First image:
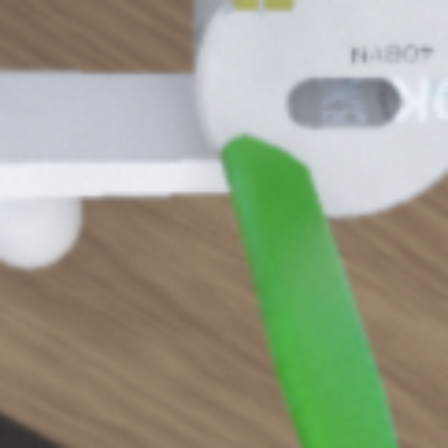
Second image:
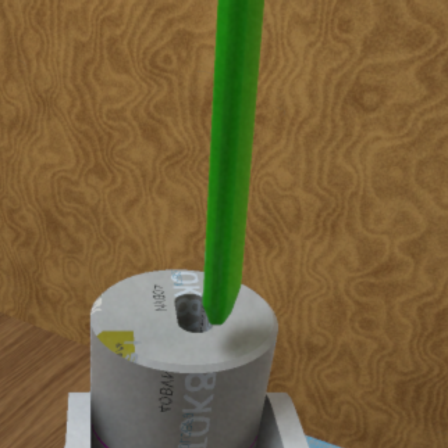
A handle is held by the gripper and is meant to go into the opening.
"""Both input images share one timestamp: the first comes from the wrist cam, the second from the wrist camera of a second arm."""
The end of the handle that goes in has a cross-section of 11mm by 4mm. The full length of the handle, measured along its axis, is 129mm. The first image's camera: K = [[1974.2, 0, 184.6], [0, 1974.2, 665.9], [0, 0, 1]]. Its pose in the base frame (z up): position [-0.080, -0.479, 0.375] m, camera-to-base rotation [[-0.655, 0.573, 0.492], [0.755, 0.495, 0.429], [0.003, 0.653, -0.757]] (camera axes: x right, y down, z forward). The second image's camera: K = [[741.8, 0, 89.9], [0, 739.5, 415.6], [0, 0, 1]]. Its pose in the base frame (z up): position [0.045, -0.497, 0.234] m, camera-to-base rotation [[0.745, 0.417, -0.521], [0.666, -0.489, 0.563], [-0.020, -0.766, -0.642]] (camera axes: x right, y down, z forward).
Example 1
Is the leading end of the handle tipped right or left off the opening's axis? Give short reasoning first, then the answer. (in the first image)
Leading end at [261, 150]
50 mm back along its center line: [329, 382]
If it were straight, that would be at [277, 402]
The difference has a component of 54.3 px right
At about 10.68 px/mm, that's 54.3 / 10.68 = 5.1 mm
Its rear end leans asin(5.1 / 50) = 6° that way, so its leading end points left
Answer: Left
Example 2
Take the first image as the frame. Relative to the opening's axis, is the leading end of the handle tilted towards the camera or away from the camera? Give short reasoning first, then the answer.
Leading end at [261, 150]
50 mm back along its center line: [329, 382]
If it were straight, that would be at [277, 402]
The difference has a component of 12.3 px towards the camera
At about 8.89 px/mm, that's 12.3 / 8.89 = 1.4 mm
Its rear end leans asin(1.4 / 50) = 2° that way, so its leading end points away from the camera
Answer: Away
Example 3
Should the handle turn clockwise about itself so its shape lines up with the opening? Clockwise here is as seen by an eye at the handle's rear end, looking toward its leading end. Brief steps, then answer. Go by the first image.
Across its leading end, its midline runs from [235, 140] to [286, 161]
Matched to the opening, that would run from [232, 152] to [289, 148]
So it's rolled about 26° clockwise
Answer: No
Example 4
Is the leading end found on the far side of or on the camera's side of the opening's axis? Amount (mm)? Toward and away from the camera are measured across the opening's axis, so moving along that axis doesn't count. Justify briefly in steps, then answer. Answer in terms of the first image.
The first image: leading end at [261, 150], opening at [343, 103]
The second image: leading end at [220, 316], opening at [193, 312]
Let g be the gap along the axis, d the offset away from the first image's camera, and s the offset to the right in the first image
s ≈ -9.8 mm
In the first image it looks 3.6 mm out along the axis: 0.44 g + 0.89 d + 0.04 s = 3.6
In the second image it looks -0.3 mm out along the axis: 0.85 g + 0.14 d + 0.51 s = -0.3
Solving: g = 5.2 mm, d = 1.9 mm
Answer: 1.9 mm to the far side
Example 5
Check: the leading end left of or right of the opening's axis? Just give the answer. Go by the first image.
Left
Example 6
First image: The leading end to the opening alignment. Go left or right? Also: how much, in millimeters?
9.8 mm right
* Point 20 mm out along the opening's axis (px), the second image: [204, 207]
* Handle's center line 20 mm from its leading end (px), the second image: [228, 197]
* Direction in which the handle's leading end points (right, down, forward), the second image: [0.04, 0.82, 0.56]
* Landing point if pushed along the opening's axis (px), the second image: [217, 342]
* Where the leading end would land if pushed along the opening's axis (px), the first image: [259, 129]
